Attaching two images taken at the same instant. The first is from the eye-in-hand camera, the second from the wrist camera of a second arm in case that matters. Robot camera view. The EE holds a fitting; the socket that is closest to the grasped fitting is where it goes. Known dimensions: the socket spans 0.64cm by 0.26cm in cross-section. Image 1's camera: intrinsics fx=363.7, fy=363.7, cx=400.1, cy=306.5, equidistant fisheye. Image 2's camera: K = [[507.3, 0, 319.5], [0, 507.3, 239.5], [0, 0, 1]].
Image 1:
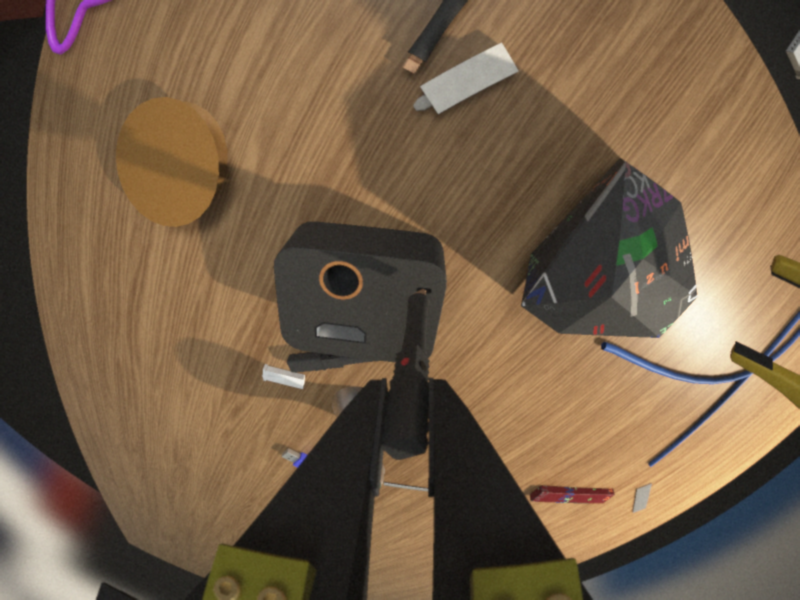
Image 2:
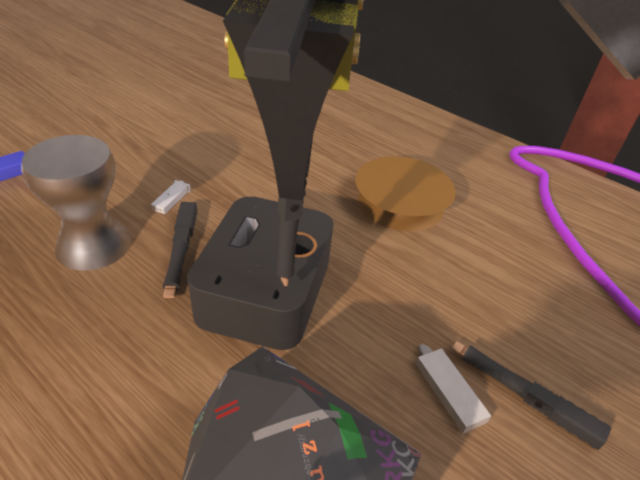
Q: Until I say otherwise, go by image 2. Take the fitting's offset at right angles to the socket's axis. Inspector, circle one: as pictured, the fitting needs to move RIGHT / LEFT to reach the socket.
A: Left

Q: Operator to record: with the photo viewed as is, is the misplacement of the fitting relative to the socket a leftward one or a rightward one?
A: Rightward

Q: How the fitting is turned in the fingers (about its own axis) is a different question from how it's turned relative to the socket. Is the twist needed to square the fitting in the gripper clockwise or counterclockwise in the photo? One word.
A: clockwise

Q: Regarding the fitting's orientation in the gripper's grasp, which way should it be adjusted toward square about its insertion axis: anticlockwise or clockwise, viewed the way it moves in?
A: Clockwise

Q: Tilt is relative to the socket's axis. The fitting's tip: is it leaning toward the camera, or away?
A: toward

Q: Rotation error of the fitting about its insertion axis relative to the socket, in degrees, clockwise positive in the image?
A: -39

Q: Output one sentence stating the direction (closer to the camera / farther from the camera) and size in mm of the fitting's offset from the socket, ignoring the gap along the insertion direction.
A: The fitting is 1.4 mm farther from the camera.

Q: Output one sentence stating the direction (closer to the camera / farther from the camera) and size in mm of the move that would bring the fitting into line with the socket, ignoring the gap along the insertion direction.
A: Move it 1.4 mm closer to the camera.
